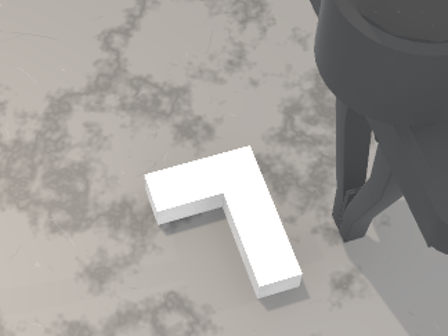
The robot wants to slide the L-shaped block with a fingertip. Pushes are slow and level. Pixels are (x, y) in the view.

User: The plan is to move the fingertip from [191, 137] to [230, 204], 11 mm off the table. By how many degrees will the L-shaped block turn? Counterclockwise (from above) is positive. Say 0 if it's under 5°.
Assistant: 0
